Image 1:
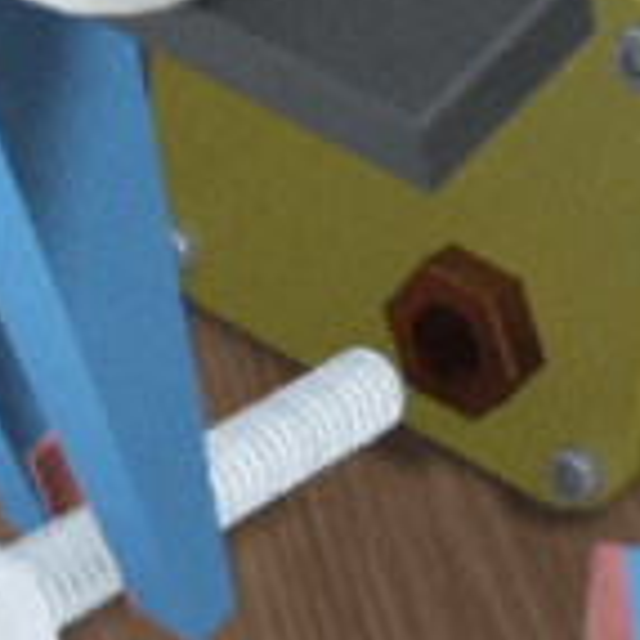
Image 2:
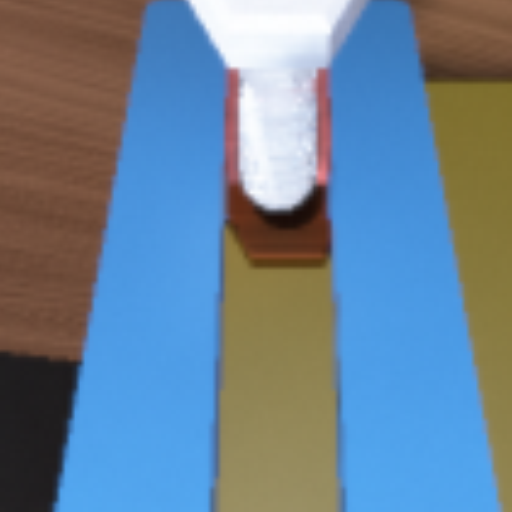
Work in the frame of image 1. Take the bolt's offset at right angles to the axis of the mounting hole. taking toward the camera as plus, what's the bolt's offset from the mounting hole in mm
+1.5 mm
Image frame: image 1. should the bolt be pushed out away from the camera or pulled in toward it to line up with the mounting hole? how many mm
pushed out away from the camera, 1.5 mm
